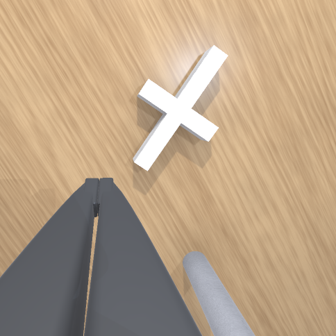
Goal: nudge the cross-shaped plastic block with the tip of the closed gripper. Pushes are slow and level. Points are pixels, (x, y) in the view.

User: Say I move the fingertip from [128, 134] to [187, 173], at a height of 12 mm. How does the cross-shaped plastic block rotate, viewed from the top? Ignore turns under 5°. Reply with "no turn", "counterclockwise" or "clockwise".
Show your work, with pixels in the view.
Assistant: In the view, it goes mostly right.
The center of mass is at [176, 111].
The push's line passes below the center of mass.
Pushing right, below the center of mass, turns it counterclockwise.
Answer: counterclockwise
